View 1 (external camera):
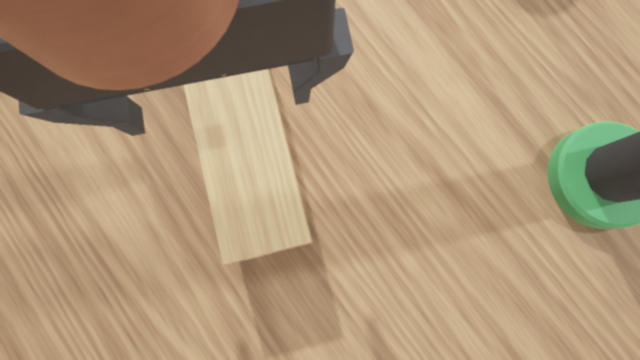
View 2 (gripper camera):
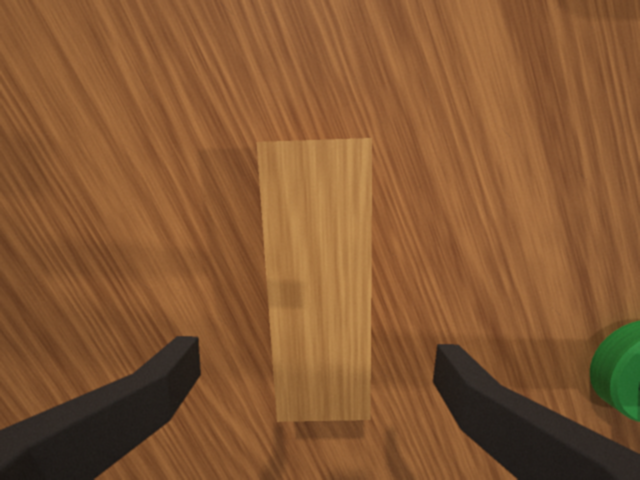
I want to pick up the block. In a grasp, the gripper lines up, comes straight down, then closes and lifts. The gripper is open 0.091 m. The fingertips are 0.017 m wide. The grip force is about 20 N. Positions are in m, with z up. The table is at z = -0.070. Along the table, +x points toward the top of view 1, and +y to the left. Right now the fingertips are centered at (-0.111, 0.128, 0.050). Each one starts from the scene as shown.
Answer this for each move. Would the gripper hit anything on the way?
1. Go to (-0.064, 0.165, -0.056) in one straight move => Yes
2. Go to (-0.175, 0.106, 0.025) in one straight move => No
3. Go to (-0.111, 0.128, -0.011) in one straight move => No
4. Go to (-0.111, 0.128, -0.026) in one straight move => No
